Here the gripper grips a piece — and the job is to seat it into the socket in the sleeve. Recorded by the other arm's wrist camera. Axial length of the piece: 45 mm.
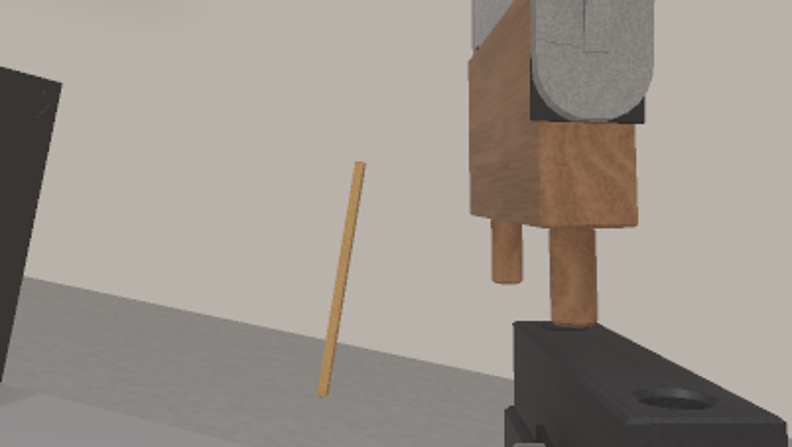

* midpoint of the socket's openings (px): (605, 353)
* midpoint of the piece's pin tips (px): (534, 299)
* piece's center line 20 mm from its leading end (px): (532, 176)
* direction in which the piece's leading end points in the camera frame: [0.00, 1.00, -0.10]
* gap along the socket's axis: 3.9 mm
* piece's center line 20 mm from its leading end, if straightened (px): (531, 177)
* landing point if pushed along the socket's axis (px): (535, 324)

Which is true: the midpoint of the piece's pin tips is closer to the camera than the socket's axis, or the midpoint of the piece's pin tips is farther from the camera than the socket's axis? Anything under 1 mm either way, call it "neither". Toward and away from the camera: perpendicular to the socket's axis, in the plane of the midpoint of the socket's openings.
farther

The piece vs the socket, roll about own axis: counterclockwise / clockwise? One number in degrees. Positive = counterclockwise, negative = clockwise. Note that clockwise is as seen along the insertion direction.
2.2

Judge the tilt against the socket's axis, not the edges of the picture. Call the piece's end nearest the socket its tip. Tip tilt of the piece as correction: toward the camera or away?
As correction, the tip should be tilted 1.7° toward the camera.

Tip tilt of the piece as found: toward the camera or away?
As found, the tip is tilted 1.7° away from the camera.

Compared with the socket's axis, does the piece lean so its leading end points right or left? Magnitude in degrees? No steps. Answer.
0.4° left

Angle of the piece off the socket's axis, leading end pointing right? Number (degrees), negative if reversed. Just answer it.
-0.4

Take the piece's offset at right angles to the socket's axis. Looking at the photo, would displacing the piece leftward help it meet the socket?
No

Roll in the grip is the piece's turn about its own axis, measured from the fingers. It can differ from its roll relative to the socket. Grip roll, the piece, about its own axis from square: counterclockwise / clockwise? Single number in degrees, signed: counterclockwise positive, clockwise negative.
2.2
